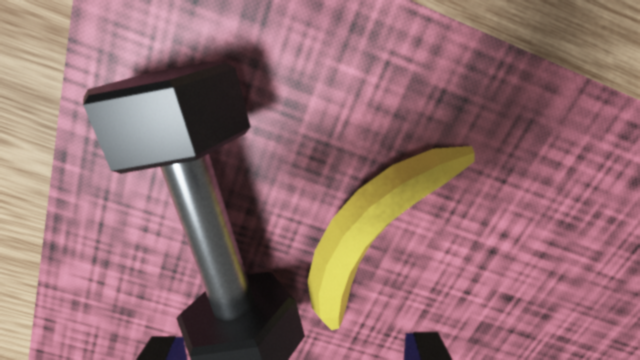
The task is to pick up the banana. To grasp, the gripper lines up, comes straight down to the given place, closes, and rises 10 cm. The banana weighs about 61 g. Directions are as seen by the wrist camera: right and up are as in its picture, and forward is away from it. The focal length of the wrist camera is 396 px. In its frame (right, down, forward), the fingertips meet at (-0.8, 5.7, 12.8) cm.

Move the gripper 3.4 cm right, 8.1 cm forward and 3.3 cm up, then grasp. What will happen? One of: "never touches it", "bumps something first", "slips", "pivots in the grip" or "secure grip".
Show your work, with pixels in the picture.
Open fingertips: (302, 226) and (435, 224)
Their height above the table: 3.3 cm
Way in: clear.
Between the pads: nothing. They close 0.8 cm short of it.
Answer: never touches it
